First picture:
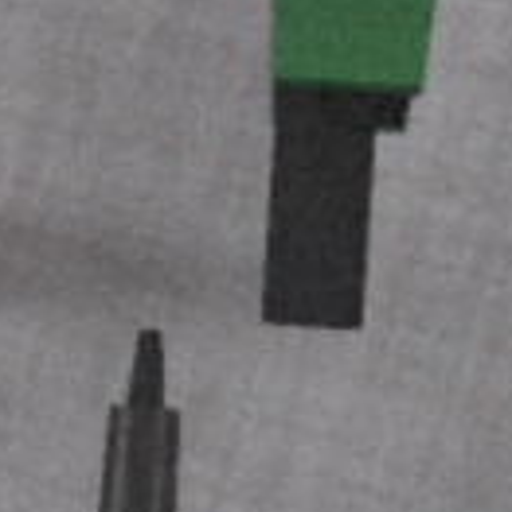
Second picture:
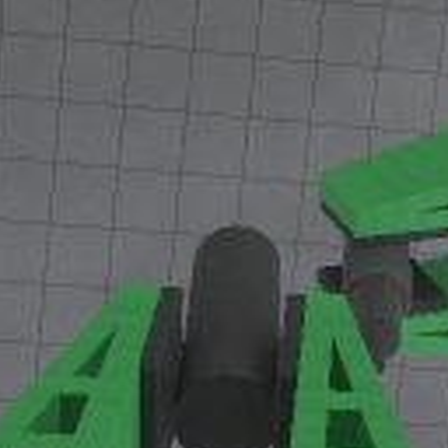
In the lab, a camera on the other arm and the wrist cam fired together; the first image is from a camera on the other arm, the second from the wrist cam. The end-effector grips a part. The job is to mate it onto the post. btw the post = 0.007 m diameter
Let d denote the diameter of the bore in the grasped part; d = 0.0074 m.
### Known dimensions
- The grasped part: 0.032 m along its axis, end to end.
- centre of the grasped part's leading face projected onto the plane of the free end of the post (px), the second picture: (239, 253)
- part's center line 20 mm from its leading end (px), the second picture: (230, 353)
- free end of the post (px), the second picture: (376, 368)
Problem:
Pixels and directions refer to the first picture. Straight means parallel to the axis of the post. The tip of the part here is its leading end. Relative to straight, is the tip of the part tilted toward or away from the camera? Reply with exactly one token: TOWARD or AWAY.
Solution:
AWAY
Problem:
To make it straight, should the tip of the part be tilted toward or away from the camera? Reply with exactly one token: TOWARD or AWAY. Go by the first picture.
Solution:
TOWARD
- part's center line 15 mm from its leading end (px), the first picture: (321, 177)
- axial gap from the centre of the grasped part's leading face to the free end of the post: 0.0027 m
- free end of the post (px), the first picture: (150, 330)
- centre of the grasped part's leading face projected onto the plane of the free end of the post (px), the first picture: (309, 353)
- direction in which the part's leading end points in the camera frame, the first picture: [-0.07, 1.00, -0.01]
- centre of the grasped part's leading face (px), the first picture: (311, 326)
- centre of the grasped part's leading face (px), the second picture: (237, 263)
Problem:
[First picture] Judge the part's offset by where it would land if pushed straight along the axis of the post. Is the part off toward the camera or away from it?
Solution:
away
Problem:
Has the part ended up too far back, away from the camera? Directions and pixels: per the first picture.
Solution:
Yes
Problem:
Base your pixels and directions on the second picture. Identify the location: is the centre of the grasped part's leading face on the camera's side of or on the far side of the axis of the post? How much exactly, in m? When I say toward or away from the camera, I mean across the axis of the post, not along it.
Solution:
0.0137 m to the camera's side
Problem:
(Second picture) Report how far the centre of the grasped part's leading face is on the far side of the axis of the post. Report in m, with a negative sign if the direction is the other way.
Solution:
-0.0137
